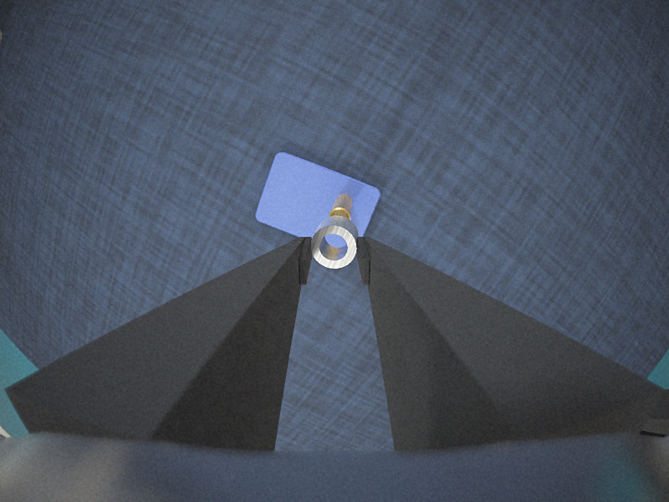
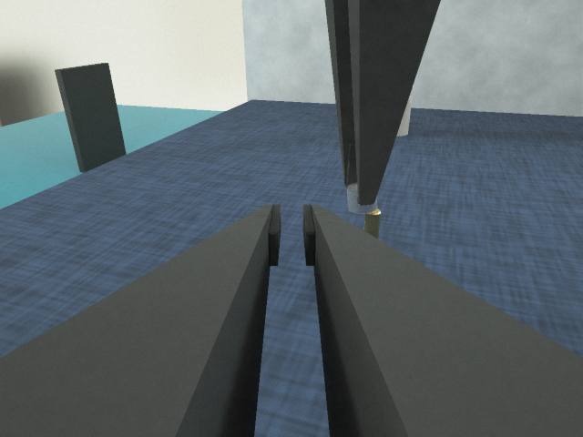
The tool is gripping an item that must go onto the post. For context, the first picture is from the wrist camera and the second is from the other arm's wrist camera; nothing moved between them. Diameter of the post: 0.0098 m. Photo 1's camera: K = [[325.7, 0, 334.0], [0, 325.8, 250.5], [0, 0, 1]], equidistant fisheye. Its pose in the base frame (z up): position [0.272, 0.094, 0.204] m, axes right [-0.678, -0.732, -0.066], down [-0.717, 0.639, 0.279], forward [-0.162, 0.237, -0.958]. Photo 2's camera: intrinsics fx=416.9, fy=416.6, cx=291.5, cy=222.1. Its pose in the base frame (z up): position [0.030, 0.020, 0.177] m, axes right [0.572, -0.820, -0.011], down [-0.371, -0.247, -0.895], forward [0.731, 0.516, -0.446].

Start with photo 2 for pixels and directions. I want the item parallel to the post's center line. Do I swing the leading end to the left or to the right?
left
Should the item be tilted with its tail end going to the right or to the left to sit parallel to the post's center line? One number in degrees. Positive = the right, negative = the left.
7
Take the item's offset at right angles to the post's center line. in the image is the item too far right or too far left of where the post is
too far left
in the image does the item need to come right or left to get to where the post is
right
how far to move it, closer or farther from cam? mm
farther, 2 mm
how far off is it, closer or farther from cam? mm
closer, 2 mm
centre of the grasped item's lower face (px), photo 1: [337, 235]
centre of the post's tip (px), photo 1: [339, 218]
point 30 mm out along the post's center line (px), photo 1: [334, 234]
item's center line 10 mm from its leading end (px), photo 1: [334, 243]
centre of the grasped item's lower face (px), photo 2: [362, 208]
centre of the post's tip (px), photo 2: [373, 210]
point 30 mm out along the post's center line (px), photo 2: [376, 165]
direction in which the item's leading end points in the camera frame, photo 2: [0.12, 0.90, 0.41]
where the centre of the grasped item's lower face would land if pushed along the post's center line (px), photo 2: [362, 211]
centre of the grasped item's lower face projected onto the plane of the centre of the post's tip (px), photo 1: [337, 234]
